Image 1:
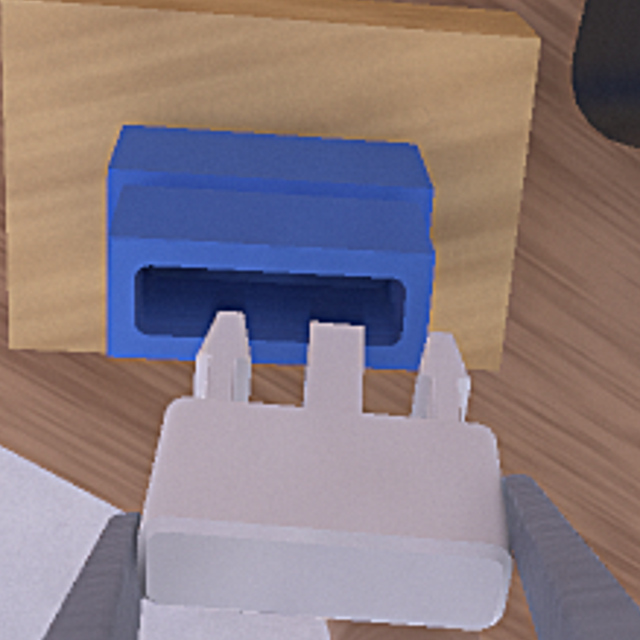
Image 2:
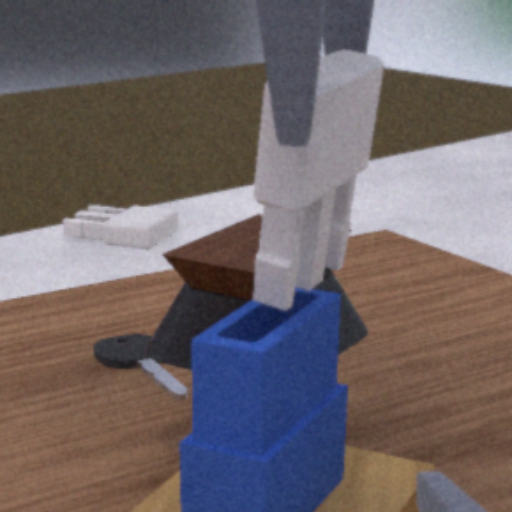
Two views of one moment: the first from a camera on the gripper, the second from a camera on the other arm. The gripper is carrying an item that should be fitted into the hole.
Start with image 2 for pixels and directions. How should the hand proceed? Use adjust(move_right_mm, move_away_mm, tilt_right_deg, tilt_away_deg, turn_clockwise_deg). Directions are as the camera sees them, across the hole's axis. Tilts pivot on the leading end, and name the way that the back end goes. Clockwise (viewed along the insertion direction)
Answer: adjust(-6.0, -5.7, -5, 6, -2)

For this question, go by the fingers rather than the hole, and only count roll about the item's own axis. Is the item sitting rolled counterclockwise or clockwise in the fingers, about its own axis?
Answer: clockwise
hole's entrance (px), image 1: (270, 306)
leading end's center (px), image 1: (333, 349)
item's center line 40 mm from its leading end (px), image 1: (325, 553)
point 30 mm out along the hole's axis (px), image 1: (273, 410)
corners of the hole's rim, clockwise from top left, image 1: (134, 264), (407, 279), (401, 347), (133, 334)
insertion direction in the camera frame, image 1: [-0.10, -0.42, 0.90]
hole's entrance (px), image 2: (270, 314)
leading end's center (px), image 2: (299, 282)
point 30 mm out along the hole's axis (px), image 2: (272, 169)
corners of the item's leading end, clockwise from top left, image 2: (252, 300), (312, 256), (343, 266), (286, 310)
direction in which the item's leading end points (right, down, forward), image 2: [-0.09, 0.85, 0.52]
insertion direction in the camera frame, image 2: [-0.01, 0.91, 0.42]
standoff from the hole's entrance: 5.2 mm
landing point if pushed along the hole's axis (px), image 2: (299, 305)
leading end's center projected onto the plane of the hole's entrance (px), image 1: (332, 333)
